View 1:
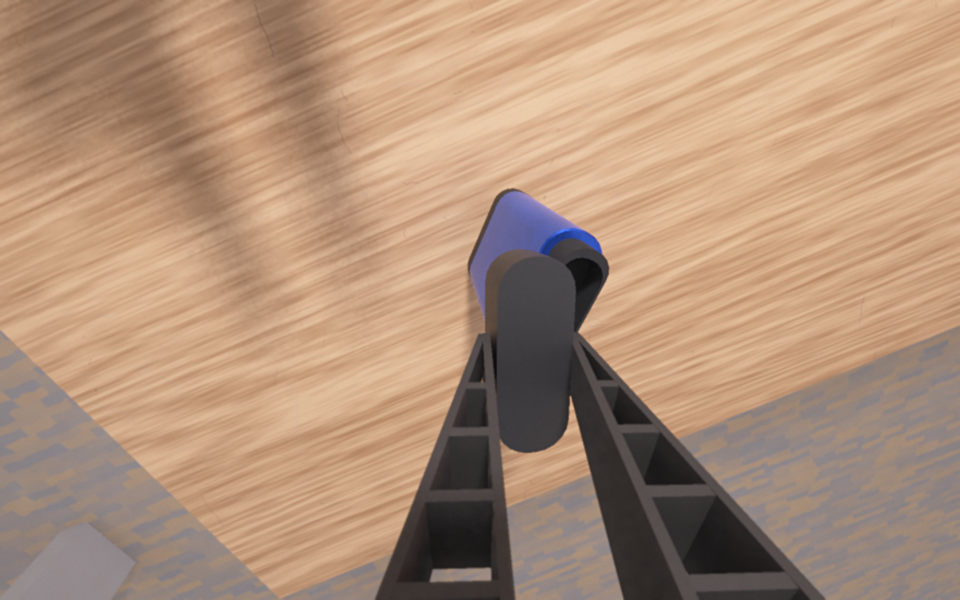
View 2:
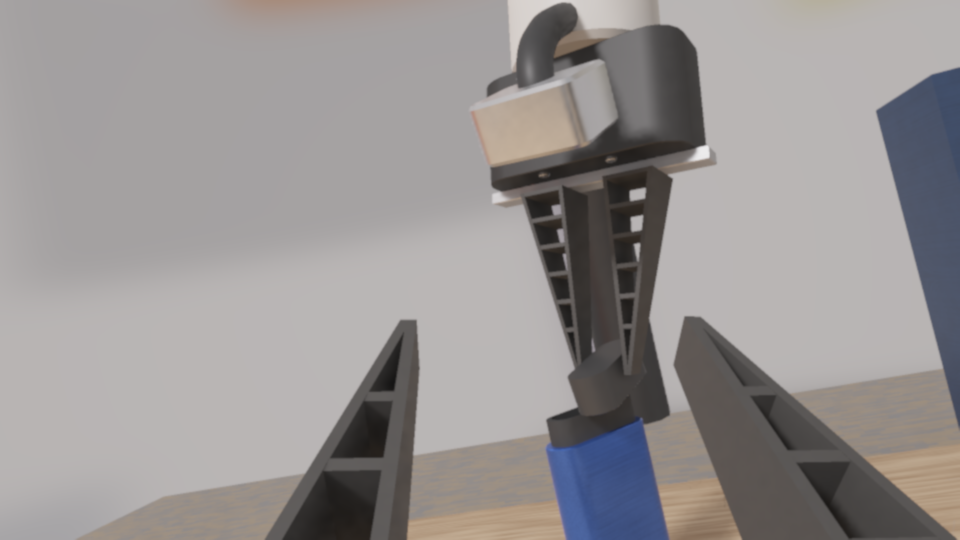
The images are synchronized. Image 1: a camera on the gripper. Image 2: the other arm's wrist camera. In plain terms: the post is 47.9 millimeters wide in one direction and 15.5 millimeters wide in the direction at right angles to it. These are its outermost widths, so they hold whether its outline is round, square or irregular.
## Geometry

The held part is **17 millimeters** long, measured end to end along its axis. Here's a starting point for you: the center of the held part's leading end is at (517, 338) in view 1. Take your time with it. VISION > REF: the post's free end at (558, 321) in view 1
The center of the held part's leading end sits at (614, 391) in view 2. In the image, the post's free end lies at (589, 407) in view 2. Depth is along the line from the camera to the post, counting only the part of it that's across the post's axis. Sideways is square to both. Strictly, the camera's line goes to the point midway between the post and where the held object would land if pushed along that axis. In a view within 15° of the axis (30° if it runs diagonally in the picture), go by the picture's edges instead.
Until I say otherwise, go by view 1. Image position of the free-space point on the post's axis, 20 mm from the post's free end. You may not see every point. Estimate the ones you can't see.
(581, 354)
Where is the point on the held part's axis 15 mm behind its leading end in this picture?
(532, 357)
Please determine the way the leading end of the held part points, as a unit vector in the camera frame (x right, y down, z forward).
[-0.16, -0.22, 0.96]
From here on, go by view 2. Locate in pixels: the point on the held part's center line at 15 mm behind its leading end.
(604, 361)
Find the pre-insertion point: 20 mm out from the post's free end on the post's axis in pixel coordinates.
(579, 365)
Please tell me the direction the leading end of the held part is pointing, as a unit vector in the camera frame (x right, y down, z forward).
[0.33, 0.94, 0.05]
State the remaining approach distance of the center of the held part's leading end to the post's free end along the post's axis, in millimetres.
5.6 mm
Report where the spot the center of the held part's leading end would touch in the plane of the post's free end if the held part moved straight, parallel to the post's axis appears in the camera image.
(617, 403)
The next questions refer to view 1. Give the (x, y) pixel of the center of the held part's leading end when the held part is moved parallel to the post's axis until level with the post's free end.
(513, 329)
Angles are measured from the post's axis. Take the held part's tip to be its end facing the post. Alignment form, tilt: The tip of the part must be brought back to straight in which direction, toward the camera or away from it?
The tip must be brought back 7° toward the camera.
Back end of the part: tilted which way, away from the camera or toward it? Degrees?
Toward the camera, 7°
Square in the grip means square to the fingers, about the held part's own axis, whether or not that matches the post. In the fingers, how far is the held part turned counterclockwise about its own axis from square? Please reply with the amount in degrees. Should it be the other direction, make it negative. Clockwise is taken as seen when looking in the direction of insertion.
0
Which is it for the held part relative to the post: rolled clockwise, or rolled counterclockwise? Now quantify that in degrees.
counterclockwise, 22°
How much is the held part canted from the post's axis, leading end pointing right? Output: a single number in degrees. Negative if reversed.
-7
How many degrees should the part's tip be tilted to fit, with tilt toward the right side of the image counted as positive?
7°
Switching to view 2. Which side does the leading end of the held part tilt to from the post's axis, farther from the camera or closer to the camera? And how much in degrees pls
farther, 8°
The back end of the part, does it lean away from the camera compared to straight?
No
